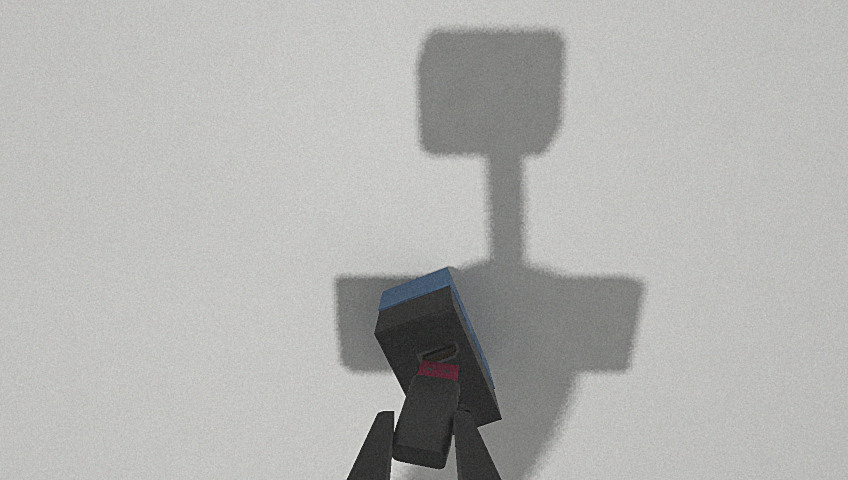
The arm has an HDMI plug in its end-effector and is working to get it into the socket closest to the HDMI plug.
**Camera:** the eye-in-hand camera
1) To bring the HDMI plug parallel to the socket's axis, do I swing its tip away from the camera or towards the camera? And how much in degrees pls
4° away
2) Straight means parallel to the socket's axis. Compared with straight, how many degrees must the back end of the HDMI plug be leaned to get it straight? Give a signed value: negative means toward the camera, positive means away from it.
-4°
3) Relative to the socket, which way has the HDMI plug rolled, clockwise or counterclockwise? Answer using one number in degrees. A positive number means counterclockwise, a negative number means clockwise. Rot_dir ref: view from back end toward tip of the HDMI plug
-22
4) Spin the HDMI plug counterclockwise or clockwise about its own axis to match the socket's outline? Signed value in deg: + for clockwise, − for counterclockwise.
-22
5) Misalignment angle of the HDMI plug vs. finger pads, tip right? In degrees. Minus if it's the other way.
12
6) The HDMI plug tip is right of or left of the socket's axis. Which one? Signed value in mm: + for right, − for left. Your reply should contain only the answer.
0
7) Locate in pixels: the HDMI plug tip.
(440, 367)
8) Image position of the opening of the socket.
(439, 354)
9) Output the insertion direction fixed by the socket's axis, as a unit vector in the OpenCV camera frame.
[0.00, -0.29, 0.96]
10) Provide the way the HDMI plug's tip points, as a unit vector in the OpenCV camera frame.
[0.21, -0.37, 0.91]
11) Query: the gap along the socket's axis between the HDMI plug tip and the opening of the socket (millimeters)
8
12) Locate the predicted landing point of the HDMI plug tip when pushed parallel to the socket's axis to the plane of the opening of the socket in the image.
(439, 354)
